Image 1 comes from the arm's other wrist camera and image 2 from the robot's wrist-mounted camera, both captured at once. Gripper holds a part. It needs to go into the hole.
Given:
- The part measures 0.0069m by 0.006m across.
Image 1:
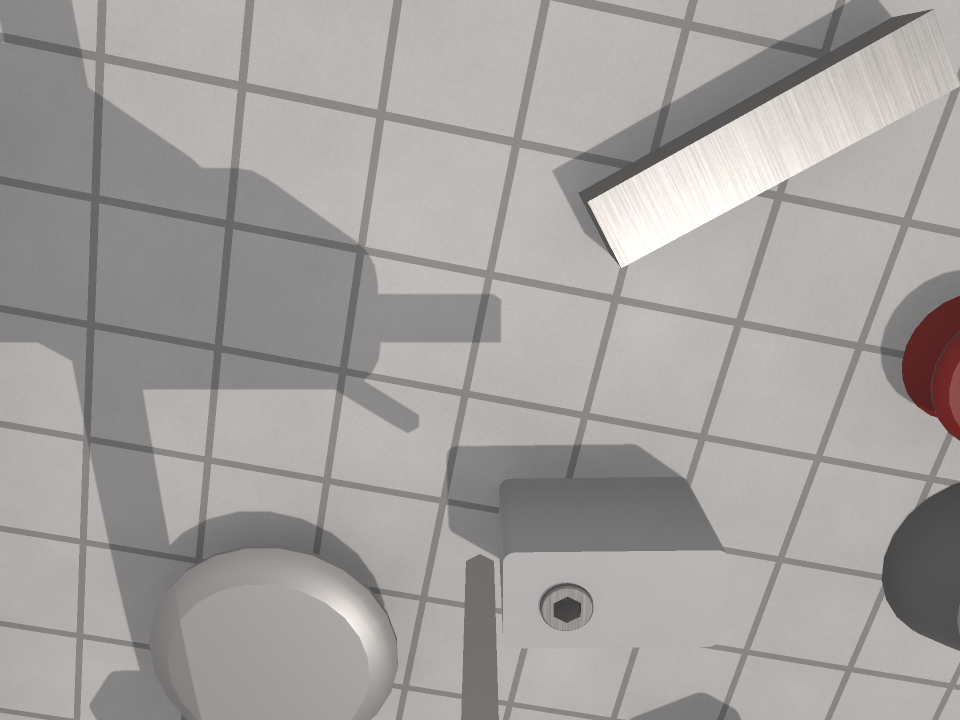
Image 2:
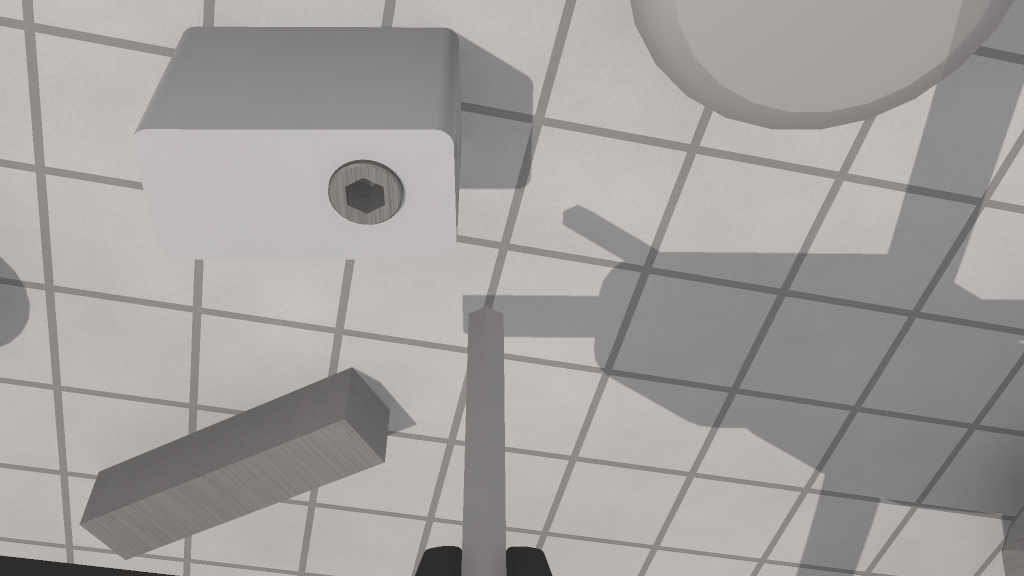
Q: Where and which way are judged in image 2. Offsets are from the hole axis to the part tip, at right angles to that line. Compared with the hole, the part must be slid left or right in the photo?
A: Left
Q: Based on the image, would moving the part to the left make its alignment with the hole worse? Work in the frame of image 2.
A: No
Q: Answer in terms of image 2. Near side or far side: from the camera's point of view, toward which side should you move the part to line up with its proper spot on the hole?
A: Near side
